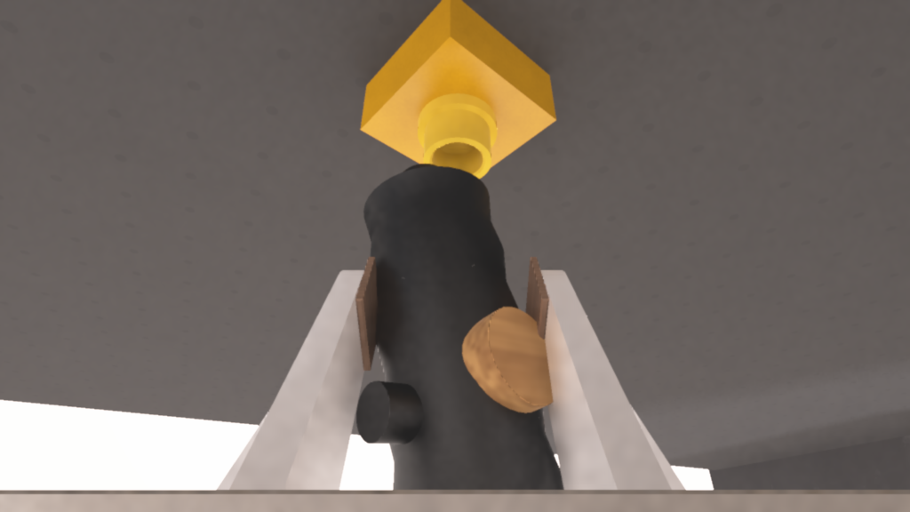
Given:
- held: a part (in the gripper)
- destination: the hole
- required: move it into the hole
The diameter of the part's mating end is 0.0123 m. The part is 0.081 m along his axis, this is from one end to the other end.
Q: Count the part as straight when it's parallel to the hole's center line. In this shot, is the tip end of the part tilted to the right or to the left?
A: It's tilted to the left.
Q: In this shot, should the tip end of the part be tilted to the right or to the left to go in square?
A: It should be tilted to the right.
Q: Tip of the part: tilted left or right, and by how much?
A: Left by 10°
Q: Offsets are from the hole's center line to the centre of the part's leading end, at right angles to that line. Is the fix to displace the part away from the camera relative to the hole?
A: Yes
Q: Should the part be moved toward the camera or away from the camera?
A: away from the camera
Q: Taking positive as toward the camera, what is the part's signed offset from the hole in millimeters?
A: +6.9 mm
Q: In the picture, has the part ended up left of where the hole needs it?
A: Yes
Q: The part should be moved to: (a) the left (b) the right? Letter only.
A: b
